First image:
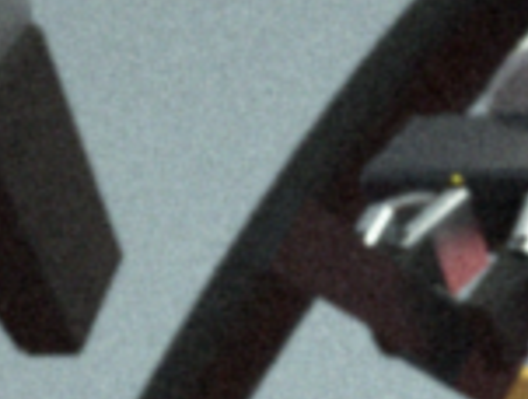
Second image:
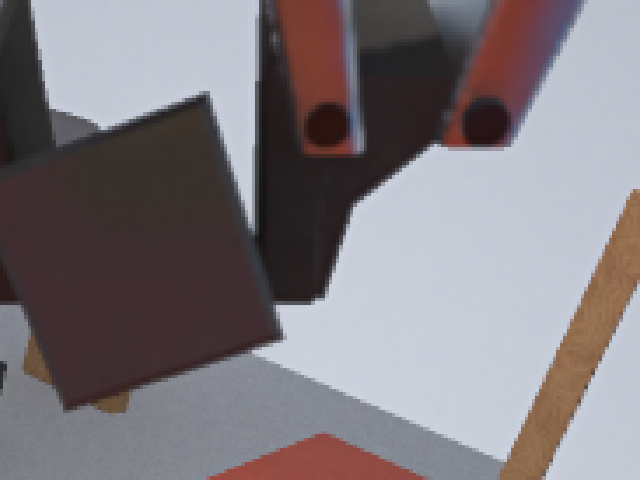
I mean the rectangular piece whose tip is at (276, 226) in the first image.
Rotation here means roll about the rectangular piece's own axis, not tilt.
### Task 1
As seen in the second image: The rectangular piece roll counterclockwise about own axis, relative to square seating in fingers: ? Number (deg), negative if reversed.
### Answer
19

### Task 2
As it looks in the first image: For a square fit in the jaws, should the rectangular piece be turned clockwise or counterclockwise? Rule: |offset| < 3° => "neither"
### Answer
Counterclockwise

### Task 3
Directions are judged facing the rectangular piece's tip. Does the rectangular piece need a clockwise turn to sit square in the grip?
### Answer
No
